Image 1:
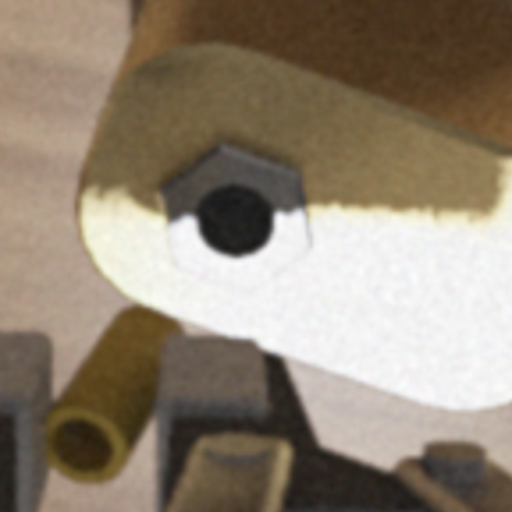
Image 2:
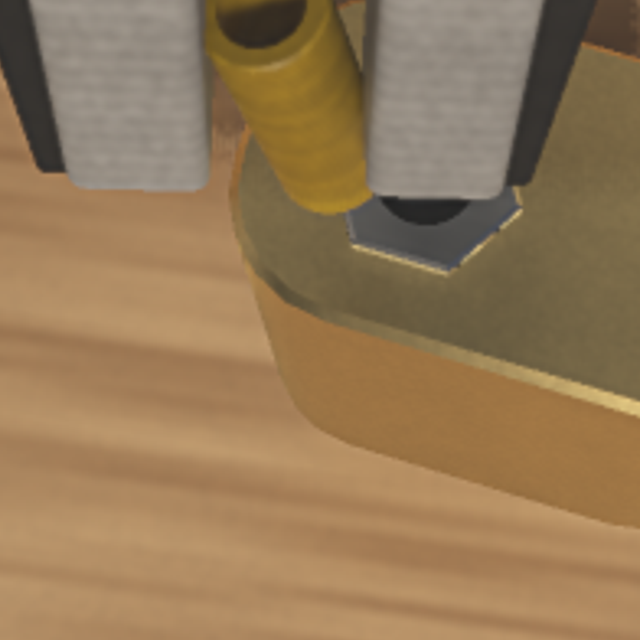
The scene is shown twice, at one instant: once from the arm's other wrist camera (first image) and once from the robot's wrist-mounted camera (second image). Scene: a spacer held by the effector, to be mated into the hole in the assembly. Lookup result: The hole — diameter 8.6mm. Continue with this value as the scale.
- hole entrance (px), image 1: (235, 223)
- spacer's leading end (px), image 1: (148, 342)
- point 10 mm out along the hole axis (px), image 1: (226, 268)
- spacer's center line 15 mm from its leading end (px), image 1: (98, 419)
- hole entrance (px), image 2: (426, 177)
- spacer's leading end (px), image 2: (333, 160)
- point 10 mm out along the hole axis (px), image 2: (427, 120)
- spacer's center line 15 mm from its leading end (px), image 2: (281, 48)
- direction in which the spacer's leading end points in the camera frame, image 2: [0.15, 0.20, 0.97]
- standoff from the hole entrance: 15 mm
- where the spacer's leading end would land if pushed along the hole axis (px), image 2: (344, 241)
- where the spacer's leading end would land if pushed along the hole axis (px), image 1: (167, 268)
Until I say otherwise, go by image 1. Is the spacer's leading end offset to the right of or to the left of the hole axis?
left
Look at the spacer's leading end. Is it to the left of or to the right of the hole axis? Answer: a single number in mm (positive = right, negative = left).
-6
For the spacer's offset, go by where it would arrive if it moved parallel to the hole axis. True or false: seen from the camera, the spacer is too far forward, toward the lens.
False
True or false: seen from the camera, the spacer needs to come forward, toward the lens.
True
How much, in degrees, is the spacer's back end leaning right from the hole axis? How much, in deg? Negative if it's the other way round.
-9
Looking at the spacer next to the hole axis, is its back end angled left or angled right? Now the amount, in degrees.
left, 9°
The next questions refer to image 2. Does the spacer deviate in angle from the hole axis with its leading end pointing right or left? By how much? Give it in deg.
right, 9°
